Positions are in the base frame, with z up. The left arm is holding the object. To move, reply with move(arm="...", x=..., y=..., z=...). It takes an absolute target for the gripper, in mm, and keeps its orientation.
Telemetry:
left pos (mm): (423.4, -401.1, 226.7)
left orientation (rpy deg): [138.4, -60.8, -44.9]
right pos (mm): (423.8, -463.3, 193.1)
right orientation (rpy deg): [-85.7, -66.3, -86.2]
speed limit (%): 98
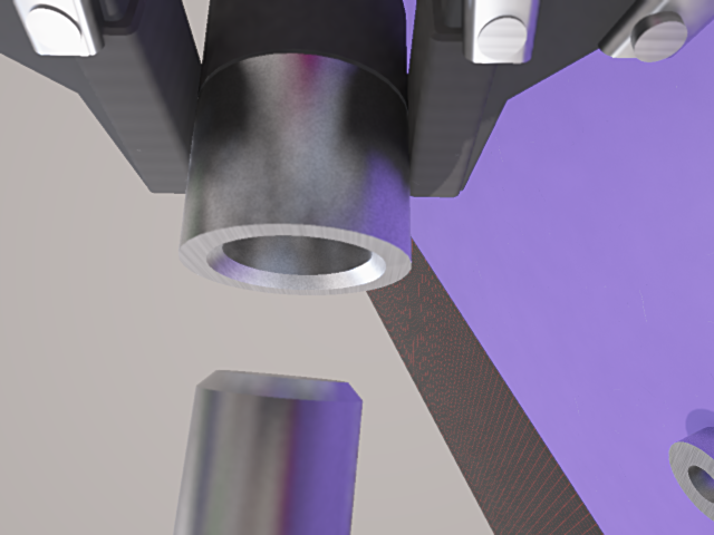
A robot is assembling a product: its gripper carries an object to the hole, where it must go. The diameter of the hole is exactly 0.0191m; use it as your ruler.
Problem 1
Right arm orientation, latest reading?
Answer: [-85.7, -66.3, -86.2]
